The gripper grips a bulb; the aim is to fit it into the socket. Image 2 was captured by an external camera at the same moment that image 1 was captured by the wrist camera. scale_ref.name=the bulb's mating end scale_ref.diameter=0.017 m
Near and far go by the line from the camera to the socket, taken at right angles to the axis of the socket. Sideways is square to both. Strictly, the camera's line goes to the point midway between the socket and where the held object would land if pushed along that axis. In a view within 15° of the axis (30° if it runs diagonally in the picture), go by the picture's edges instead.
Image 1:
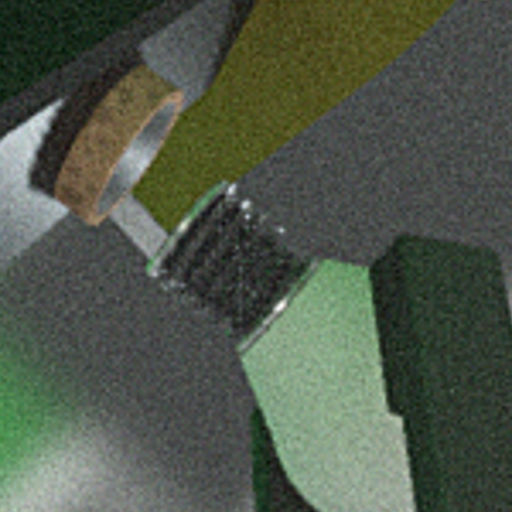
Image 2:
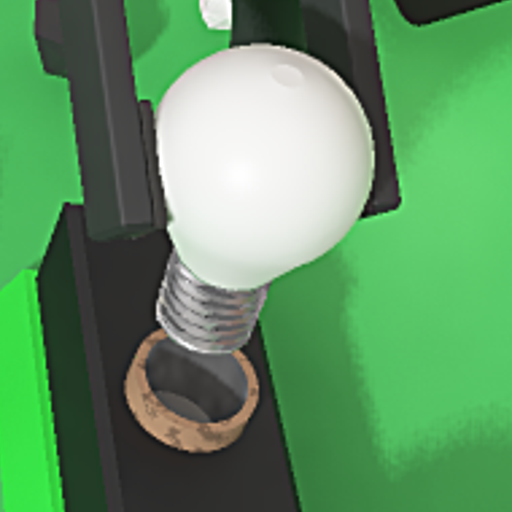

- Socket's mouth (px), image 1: [136, 159]
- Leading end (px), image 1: [184, 226]
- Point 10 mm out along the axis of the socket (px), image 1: [196, 201]
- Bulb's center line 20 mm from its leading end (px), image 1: [299, 322]
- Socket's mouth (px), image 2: [196, 377]
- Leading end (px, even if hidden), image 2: [203, 318]
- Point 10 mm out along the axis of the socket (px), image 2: [214, 342]
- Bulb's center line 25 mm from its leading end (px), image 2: [239, 215]
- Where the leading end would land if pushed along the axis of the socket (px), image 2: [185, 356]
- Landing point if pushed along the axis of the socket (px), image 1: [118, 179]
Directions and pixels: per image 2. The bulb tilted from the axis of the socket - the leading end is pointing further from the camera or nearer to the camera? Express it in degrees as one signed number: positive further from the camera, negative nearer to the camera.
-1
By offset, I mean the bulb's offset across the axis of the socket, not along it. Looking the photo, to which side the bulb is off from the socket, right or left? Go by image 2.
Left
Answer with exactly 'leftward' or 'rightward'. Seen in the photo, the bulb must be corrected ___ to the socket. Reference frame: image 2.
rightward
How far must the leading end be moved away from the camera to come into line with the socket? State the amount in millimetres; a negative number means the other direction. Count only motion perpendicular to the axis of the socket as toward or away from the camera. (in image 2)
-3.0
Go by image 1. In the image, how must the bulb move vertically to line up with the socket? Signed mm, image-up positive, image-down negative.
+3.6 mm
